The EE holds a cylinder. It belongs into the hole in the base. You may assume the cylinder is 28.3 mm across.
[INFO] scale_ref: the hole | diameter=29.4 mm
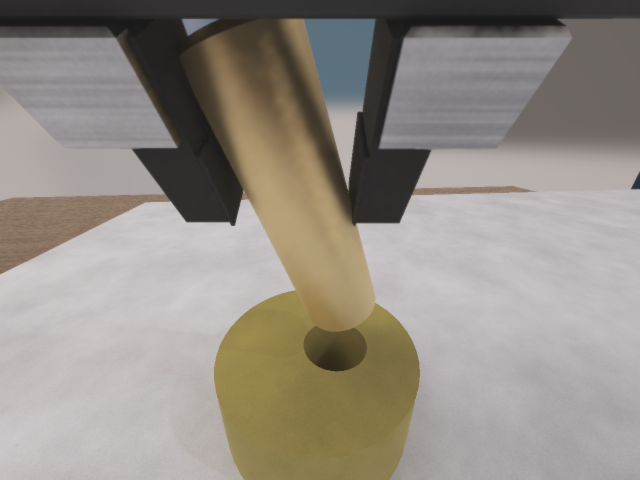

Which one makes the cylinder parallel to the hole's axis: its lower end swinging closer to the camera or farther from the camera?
closer
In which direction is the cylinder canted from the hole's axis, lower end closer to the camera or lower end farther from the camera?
farther
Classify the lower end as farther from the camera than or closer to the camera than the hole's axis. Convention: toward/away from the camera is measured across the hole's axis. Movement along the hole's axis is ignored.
closer
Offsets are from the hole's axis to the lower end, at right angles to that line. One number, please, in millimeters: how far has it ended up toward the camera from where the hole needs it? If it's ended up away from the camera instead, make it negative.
+3.3 mm
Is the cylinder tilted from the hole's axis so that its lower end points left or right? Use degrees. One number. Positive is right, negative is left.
16
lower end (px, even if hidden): [341, 303]
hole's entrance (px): [335, 343]
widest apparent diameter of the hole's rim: 64 px
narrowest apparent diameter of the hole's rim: 49 px
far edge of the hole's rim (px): [336, 321]
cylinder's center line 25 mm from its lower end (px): [324, 259]
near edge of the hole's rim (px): [333, 371]
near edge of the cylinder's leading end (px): [343, 329]
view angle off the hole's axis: 44°
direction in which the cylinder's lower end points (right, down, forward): [0.29, 0.78, 0.55]
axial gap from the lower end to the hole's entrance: 25.4 mm
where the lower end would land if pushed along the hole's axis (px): [339, 349]
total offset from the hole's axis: 4.0 mm
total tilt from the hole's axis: 21°
